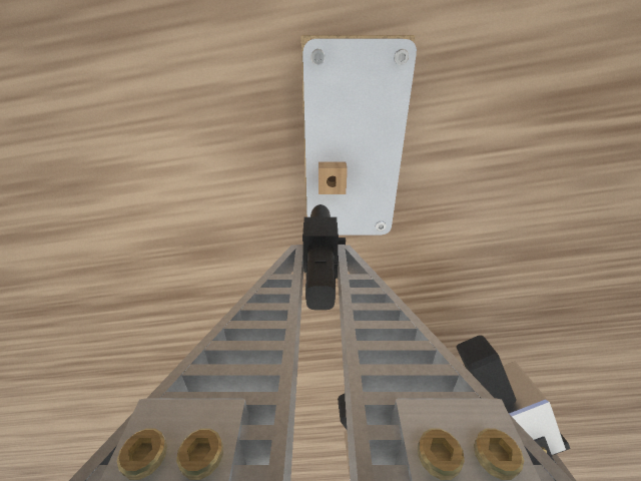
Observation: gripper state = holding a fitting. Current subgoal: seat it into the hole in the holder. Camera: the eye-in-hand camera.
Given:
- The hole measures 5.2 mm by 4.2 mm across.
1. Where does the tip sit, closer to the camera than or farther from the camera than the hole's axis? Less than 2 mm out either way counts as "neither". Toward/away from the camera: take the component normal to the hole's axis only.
neither
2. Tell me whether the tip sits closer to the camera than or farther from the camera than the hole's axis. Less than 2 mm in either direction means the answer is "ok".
ok
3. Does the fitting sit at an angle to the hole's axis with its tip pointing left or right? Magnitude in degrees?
0°
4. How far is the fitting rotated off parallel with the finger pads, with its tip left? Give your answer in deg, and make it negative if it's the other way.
0
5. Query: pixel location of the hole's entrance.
(332, 181)
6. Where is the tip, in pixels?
(320, 209)
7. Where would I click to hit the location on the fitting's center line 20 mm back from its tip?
(320, 239)
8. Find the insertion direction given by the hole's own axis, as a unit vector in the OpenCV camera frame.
[0.00, -0.55, 0.83]
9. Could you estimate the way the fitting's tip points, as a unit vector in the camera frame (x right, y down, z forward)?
[0.00, -0.55, 0.83]
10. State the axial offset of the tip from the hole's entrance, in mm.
23.7
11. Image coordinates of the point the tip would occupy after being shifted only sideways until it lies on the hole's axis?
(334, 207)
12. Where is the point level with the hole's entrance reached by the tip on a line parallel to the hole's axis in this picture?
(320, 183)
